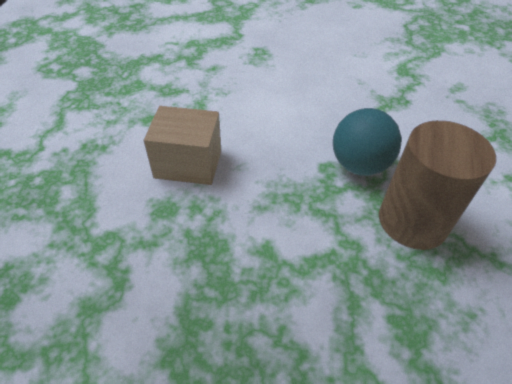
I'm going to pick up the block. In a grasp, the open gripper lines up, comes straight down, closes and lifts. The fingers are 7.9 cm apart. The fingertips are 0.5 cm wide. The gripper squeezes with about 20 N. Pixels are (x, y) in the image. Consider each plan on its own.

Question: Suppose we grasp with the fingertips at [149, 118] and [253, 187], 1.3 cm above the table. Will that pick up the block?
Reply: Yes

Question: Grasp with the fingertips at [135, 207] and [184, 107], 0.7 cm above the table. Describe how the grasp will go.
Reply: It's held firmly, and lifts cleanly.

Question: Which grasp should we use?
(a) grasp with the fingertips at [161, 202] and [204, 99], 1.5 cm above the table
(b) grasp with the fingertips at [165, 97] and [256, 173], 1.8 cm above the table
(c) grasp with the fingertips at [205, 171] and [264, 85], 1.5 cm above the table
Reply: (a)

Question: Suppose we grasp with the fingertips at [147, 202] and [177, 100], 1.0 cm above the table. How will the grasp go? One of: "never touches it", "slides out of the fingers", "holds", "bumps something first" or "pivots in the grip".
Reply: holds

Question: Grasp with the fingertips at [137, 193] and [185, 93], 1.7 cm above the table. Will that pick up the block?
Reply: Yes

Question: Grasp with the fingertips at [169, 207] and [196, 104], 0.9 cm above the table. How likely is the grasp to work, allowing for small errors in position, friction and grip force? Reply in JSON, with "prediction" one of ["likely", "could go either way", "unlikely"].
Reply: {"prediction": "likely"}
